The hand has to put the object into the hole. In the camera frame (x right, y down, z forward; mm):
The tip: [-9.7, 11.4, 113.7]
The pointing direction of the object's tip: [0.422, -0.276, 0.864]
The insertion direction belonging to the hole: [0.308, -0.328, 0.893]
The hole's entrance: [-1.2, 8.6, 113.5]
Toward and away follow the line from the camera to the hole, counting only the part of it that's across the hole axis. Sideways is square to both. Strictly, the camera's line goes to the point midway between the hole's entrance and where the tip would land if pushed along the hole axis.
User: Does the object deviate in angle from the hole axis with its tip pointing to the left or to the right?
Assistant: right
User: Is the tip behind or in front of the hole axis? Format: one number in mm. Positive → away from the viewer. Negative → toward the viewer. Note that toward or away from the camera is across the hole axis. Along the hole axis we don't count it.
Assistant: 7.0
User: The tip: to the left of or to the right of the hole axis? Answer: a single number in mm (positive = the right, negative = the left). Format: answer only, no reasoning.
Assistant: -4.7
